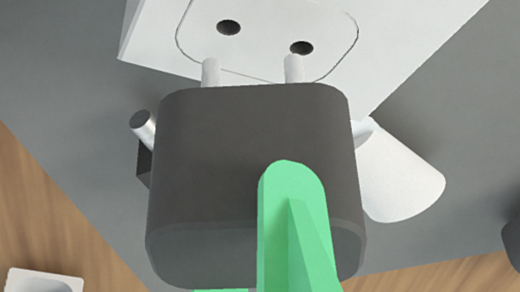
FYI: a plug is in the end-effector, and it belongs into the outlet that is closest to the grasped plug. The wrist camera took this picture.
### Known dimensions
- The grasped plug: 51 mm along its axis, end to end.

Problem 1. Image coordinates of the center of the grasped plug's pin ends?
(252, 60)
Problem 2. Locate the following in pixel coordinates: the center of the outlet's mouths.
(265, 38)
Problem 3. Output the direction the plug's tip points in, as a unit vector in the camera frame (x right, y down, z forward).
[0.00, -0.78, 0.62]
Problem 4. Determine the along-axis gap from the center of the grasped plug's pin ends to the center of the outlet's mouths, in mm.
7.6
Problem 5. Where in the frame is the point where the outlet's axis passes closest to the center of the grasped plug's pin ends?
(264, 63)
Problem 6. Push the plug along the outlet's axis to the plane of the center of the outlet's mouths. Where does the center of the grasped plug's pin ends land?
(253, 35)
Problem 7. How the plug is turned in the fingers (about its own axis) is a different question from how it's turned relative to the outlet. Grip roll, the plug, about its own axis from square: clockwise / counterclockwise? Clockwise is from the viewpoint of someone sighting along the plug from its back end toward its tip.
Counterclockwise
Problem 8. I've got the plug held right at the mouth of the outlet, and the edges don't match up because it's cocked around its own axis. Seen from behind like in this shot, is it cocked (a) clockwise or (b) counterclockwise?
b
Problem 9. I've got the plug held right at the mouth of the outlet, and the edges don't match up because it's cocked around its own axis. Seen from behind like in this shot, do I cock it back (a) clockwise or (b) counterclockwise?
a
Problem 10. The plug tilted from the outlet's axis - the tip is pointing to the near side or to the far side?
Far side
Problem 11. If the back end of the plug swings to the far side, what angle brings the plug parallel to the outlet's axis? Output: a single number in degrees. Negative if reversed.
7
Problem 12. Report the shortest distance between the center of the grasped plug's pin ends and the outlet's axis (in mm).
3.2
